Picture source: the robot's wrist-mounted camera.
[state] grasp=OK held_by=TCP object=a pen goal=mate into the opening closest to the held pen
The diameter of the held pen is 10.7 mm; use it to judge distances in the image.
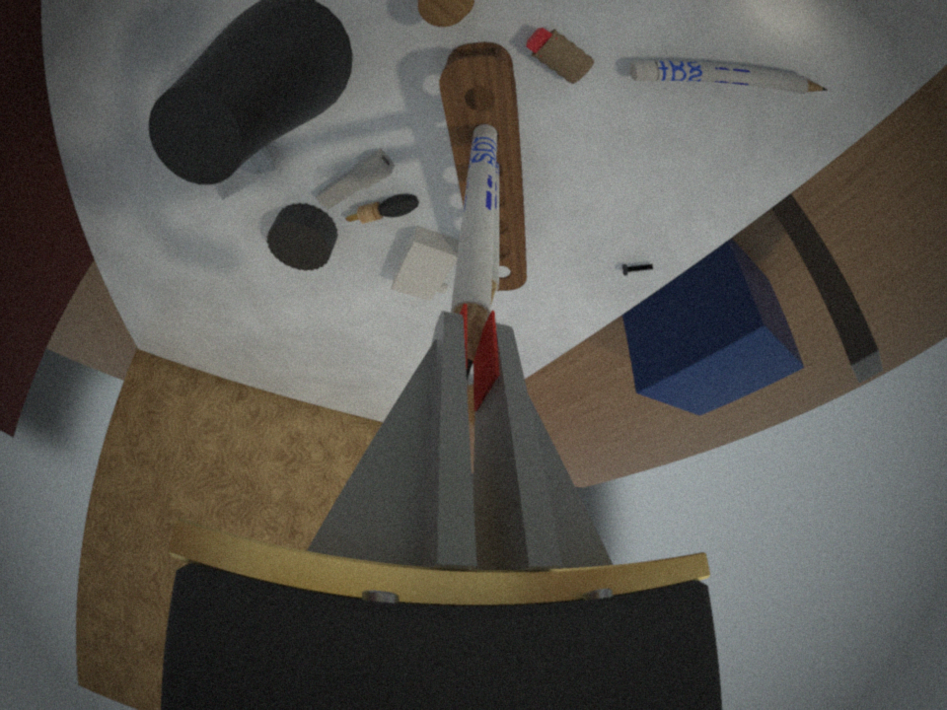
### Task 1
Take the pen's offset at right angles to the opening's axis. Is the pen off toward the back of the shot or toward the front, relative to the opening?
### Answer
Toward the front
